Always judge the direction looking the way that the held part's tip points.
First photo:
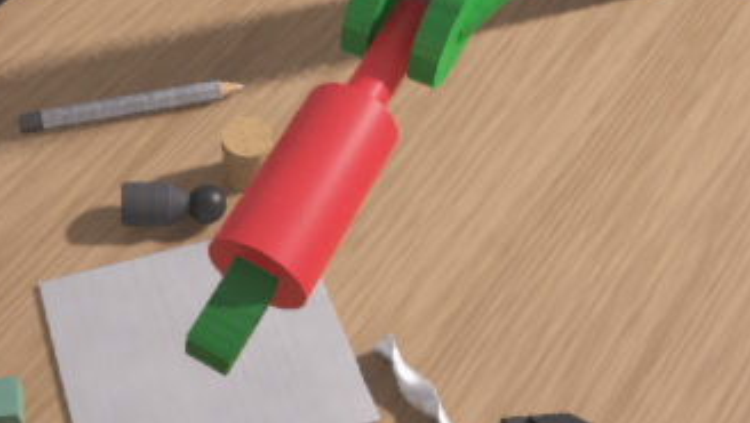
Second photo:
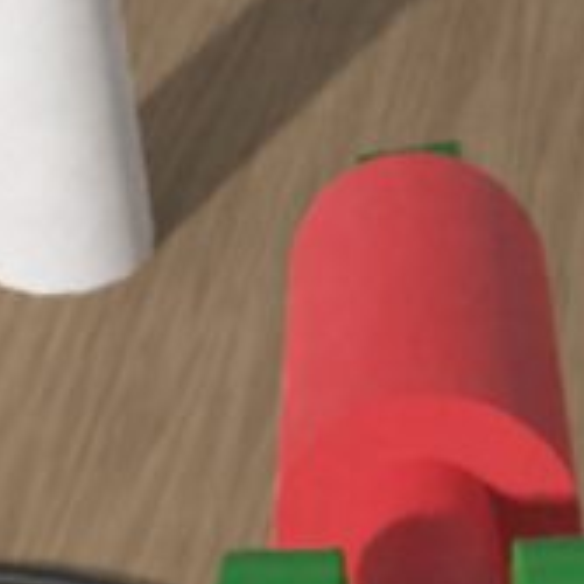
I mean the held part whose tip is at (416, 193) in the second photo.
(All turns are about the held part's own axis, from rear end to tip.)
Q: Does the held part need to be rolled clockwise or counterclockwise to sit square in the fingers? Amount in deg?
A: clockwise, 8°
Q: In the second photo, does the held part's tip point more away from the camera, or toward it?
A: away
